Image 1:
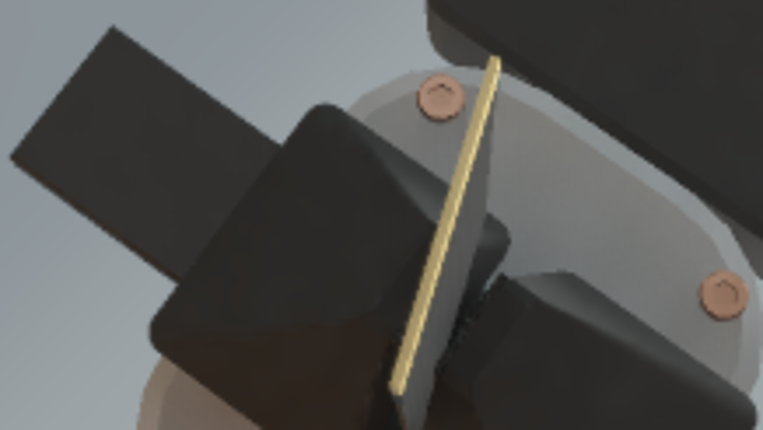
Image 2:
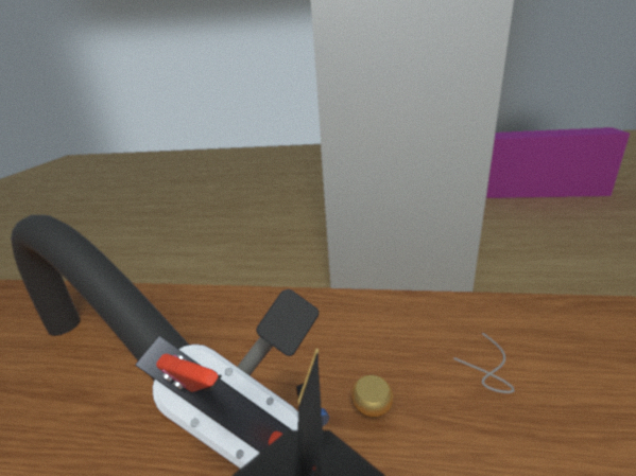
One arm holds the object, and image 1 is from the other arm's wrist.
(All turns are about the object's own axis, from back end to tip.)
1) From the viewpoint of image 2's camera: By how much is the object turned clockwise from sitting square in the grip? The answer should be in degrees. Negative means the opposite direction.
19
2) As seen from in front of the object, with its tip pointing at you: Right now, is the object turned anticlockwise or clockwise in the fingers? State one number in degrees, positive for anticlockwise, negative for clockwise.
19
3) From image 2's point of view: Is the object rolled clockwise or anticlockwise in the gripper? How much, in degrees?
Clockwise, 19°
